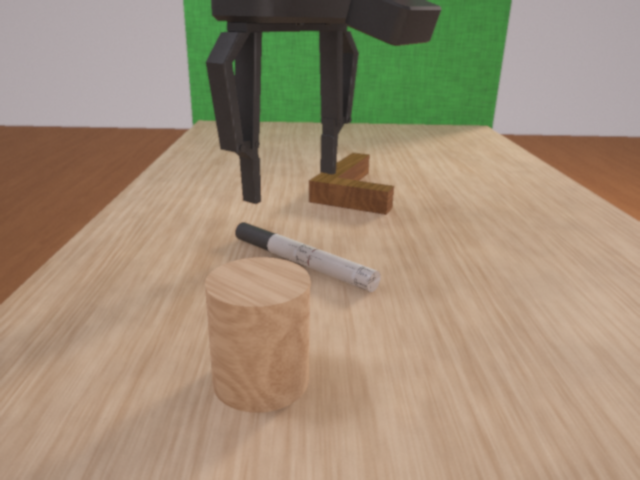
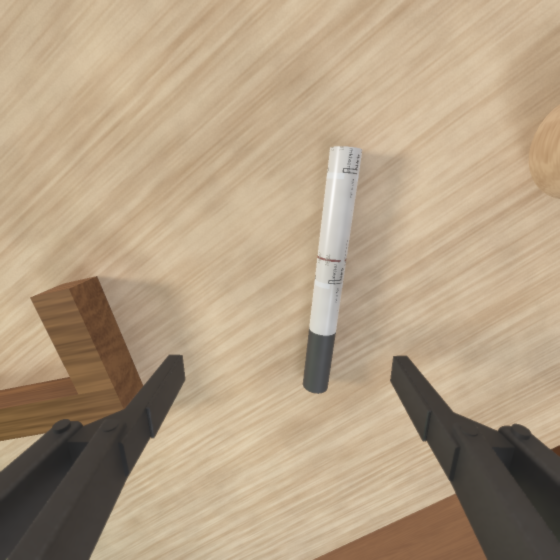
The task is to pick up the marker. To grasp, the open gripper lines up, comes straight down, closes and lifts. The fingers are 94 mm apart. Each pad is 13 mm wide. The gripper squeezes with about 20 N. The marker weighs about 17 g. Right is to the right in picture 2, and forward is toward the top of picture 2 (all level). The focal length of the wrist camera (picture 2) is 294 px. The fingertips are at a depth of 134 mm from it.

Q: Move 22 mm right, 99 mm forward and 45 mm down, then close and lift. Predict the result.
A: It's held firmly, and lifts cleanly.
